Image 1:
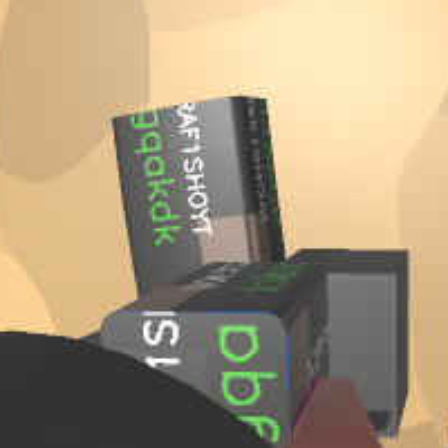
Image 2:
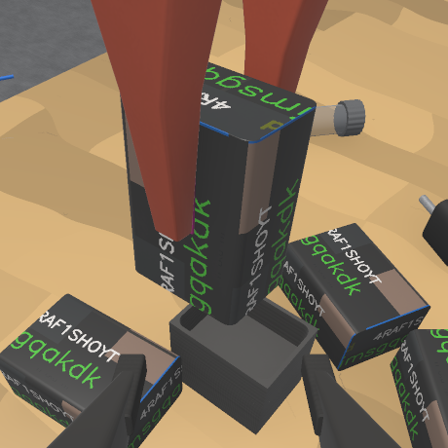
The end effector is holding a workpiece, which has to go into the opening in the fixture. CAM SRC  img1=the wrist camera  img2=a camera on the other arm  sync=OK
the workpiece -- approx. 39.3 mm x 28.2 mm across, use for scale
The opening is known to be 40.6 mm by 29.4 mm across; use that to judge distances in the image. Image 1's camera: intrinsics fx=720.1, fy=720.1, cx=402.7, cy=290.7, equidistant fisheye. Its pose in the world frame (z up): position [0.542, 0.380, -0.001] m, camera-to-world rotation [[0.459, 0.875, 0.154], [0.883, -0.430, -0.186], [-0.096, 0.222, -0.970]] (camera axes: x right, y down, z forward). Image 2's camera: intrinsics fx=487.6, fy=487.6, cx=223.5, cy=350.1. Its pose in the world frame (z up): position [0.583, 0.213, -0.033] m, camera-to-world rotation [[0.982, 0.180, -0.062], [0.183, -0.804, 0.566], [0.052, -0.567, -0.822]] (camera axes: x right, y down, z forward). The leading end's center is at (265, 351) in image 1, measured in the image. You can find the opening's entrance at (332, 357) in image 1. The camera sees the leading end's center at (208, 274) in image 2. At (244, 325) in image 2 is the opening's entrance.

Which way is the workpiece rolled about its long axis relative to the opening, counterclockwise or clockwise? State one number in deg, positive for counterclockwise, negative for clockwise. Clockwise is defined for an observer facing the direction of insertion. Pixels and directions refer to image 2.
0

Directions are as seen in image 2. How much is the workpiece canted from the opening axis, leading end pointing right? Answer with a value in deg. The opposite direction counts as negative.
0

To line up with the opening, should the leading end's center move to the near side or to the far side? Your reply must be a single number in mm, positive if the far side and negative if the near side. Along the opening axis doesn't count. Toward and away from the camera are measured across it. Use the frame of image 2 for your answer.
2.4

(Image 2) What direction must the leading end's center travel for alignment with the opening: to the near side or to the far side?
far side

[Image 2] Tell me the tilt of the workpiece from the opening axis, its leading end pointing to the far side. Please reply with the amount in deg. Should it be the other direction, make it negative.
-6

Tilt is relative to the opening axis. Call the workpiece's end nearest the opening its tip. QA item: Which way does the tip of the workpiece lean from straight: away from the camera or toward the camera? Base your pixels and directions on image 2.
The tip leans 6° toward the camera.

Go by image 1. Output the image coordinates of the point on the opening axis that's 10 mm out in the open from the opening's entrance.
(325, 370)

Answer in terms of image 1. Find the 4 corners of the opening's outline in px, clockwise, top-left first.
(274, 279), (389, 280), (390, 432), (281, 427)

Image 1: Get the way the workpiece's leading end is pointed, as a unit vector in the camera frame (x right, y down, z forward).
[0.00, -0.17, 0.99]

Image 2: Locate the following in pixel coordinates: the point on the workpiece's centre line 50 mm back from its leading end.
(217, 112)

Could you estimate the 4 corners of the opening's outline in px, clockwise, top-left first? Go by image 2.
(175, 321), (224, 276), (312, 329), (266, 382)

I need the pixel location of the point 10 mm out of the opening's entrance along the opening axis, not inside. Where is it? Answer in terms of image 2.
(246, 308)

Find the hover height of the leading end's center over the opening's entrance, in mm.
27.6 mm

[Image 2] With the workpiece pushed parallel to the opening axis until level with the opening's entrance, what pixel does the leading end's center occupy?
(206, 327)

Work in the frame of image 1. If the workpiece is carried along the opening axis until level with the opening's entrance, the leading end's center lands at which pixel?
(295, 318)
